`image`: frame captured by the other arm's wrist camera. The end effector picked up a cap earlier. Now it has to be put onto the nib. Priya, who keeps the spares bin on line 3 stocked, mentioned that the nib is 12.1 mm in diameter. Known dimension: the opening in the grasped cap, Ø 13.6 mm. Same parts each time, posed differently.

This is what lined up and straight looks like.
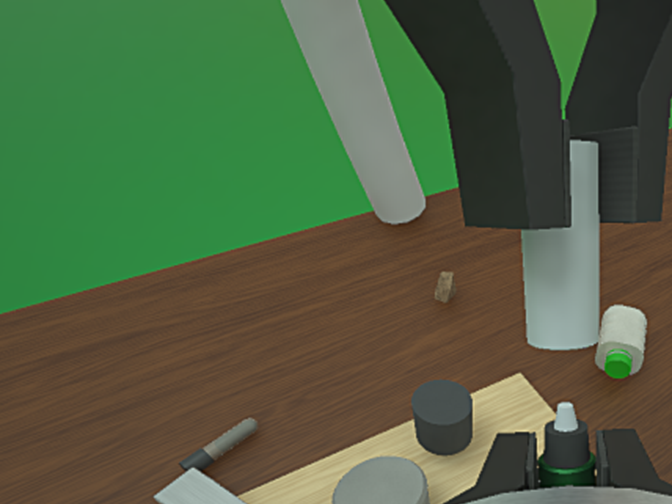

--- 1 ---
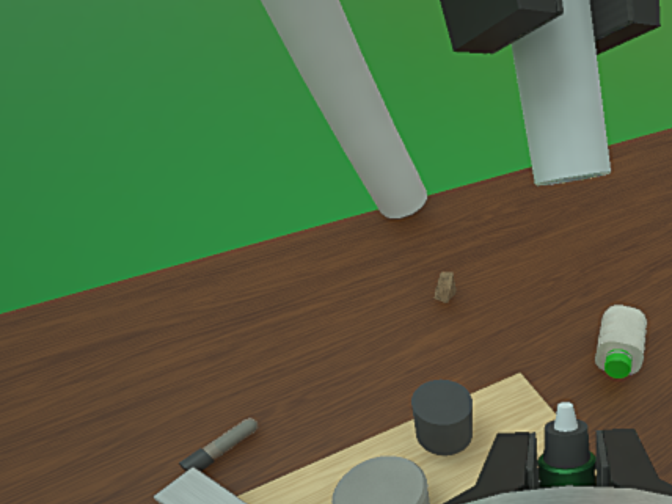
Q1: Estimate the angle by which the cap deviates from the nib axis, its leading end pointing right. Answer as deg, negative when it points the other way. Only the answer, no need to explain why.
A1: 8

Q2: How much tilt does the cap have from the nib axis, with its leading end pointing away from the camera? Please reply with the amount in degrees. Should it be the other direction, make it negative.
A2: -1

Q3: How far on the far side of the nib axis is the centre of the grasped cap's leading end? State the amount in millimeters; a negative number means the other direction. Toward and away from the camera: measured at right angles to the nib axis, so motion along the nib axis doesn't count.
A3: 5.4
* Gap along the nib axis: 51.7 mm

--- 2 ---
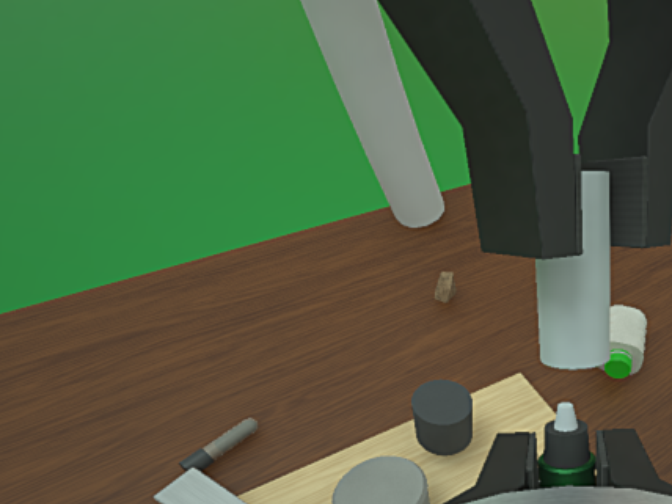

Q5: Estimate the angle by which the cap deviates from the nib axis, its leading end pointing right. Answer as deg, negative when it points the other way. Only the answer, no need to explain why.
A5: 0

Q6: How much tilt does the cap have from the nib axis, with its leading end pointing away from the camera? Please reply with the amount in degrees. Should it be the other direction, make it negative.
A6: 0

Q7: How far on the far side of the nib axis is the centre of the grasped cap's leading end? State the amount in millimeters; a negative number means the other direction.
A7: 2.7
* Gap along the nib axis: 11.0 mm

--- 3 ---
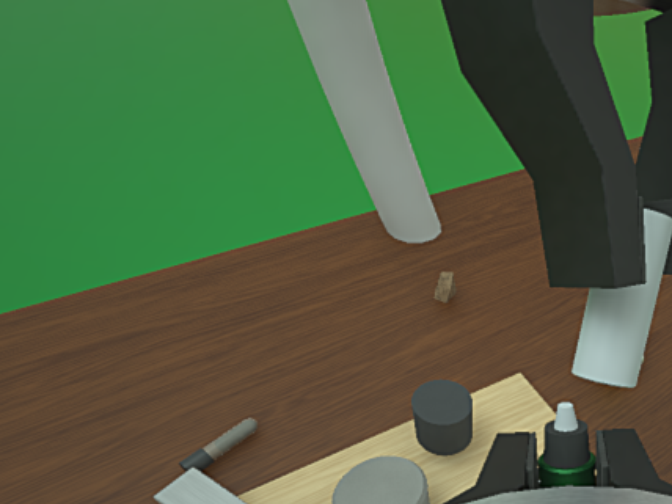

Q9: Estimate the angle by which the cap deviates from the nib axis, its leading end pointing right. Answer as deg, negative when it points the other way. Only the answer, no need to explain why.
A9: -13

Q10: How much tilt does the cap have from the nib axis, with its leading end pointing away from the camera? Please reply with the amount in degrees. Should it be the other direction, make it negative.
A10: -11

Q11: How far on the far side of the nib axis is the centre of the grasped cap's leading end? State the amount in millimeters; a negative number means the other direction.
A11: 8.5
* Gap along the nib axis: 3.6 mm

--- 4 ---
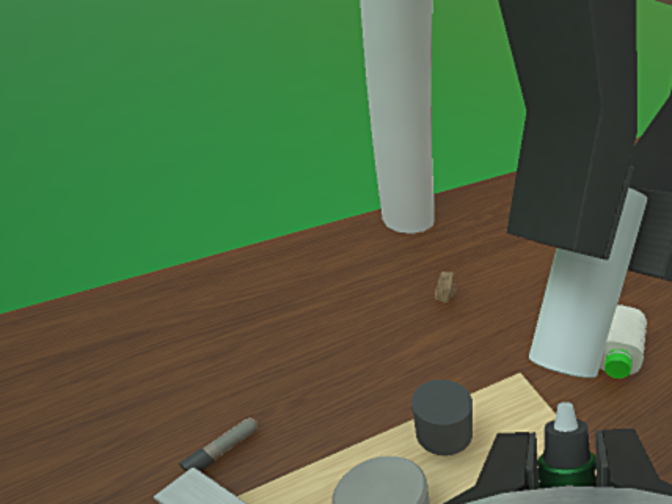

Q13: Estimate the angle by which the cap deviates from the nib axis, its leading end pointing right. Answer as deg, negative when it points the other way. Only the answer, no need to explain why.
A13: -17

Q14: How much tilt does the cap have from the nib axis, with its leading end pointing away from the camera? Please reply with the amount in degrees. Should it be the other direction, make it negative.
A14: -7

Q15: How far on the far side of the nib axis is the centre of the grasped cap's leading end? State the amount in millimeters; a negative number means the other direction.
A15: 0.6
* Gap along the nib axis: 9.8 mm

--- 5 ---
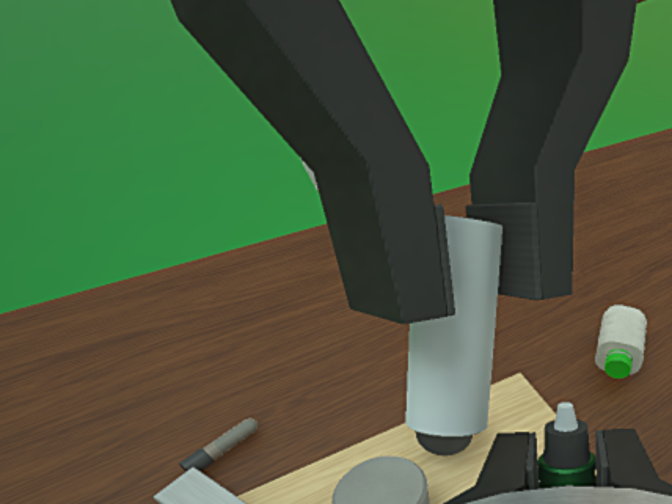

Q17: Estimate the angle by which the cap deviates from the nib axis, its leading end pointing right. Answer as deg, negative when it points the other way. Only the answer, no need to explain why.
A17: -9

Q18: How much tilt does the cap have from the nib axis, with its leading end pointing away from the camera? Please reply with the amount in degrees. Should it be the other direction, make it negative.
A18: -7

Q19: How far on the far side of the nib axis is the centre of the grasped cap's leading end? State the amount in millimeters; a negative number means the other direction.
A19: -13.7
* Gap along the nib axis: 2.9 mm

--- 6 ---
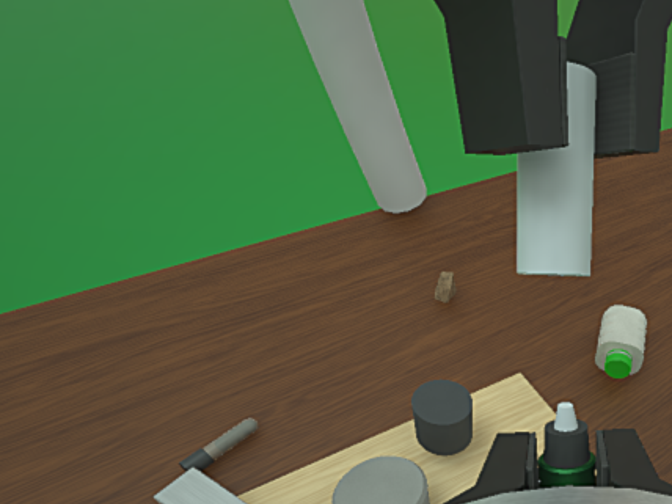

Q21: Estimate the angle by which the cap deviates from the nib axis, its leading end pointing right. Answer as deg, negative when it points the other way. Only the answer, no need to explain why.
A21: -3

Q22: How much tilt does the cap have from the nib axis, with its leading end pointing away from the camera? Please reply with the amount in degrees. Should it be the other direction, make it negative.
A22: -8

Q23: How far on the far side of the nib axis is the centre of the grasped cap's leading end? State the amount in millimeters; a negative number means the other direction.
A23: 4.7
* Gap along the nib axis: 31.1 mm

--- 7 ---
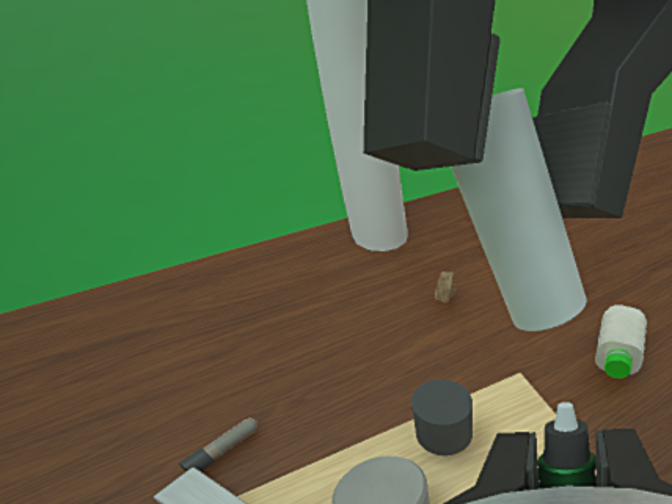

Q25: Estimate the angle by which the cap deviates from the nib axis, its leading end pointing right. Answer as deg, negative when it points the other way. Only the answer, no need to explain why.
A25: 16

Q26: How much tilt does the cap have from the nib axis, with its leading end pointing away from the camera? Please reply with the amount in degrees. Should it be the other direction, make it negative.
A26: 15

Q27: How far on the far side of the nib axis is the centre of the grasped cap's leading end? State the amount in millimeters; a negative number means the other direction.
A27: -4.9
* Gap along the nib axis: 24.6 mm
